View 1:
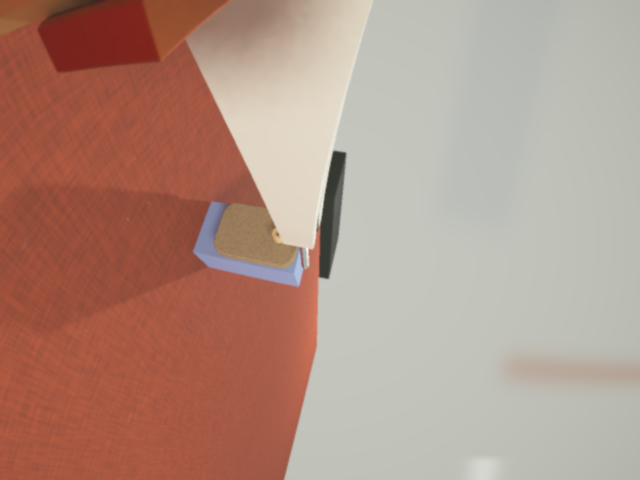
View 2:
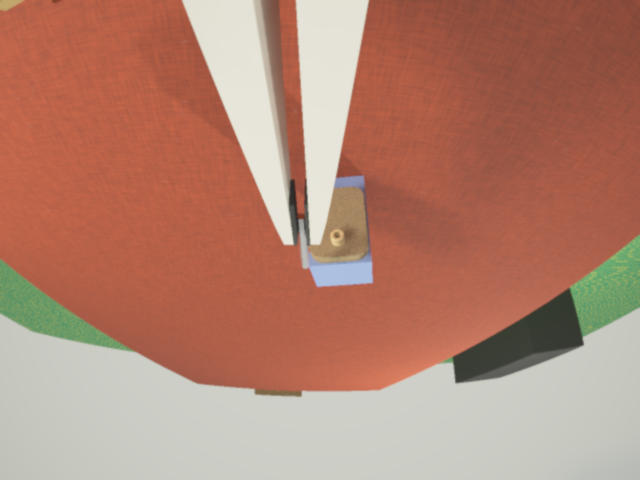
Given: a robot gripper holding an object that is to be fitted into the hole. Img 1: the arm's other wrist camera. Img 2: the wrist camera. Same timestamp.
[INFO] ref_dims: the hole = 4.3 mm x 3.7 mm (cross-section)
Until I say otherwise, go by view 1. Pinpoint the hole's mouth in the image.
[278, 232]

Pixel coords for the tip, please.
[305, 266]

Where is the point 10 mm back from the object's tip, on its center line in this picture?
[304, 256]

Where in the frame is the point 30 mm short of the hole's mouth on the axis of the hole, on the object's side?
[268, 205]

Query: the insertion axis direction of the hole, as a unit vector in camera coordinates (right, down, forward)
[0.03, 0.38, 0.92]

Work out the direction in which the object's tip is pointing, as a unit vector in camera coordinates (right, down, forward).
[0.00, 0.52, 0.86]

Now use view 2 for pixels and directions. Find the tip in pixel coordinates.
[305, 265]

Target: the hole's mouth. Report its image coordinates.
[337, 234]

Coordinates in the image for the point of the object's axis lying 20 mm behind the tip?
[303, 245]

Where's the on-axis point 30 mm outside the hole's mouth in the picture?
[329, 199]

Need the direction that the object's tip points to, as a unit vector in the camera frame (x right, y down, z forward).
[0.00, 0.52, 0.86]

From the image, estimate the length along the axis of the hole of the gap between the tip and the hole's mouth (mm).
2.8

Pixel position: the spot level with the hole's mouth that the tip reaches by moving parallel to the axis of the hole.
[306, 268]

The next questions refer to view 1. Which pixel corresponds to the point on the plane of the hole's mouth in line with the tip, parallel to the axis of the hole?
[305, 267]

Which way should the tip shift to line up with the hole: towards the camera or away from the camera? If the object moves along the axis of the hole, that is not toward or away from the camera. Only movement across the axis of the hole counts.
Away

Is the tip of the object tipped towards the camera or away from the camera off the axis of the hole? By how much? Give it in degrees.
8 deg towards

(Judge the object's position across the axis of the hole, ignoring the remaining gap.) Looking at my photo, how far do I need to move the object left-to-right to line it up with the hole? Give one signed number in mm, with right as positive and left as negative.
-7.9 mm

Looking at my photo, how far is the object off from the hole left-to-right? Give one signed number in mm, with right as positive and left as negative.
+7.9 mm

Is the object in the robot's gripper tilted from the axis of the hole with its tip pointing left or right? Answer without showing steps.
Left

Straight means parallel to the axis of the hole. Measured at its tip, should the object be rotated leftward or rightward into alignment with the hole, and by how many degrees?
Rightward, 4°

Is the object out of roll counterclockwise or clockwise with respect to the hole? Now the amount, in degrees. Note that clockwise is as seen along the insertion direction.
Can't tell exactly from this view: somewhere between 8 deg clockwise and 25 deg counterclockwise. I'd look again from closer, or from another side.
